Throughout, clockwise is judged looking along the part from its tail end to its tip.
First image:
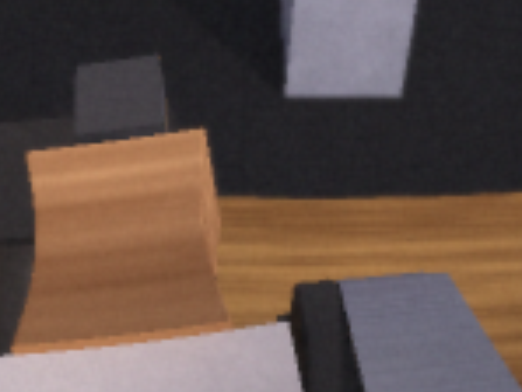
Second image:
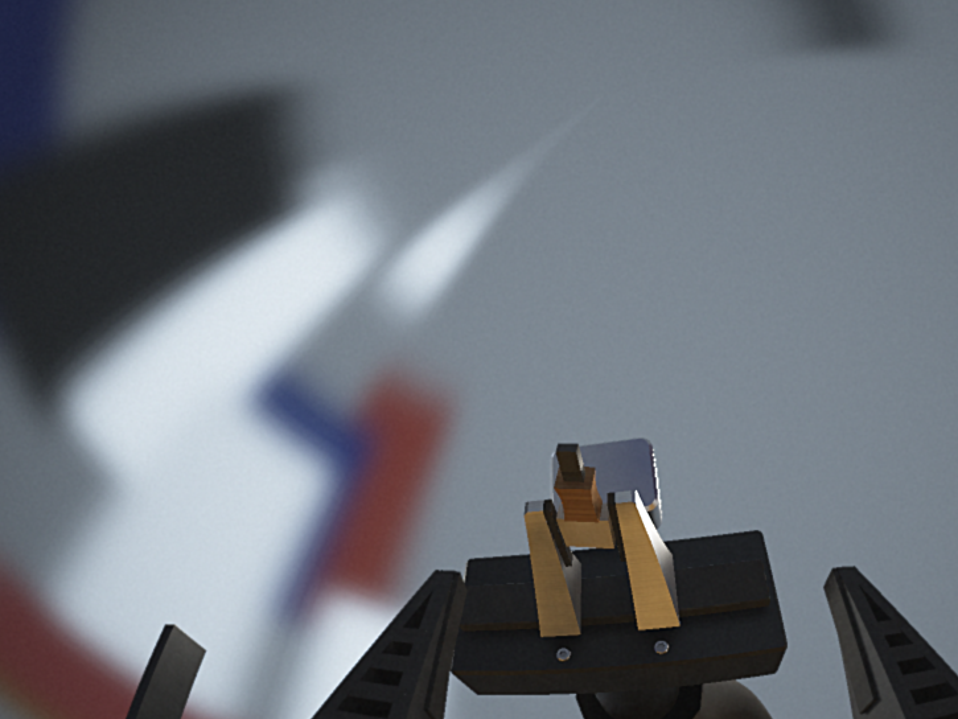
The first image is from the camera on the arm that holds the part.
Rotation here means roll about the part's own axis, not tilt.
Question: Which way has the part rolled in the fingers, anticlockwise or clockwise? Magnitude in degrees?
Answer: 8° anticlockwise

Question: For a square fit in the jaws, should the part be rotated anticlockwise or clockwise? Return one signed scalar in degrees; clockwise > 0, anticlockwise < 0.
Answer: 8

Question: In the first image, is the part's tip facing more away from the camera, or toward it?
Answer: Away
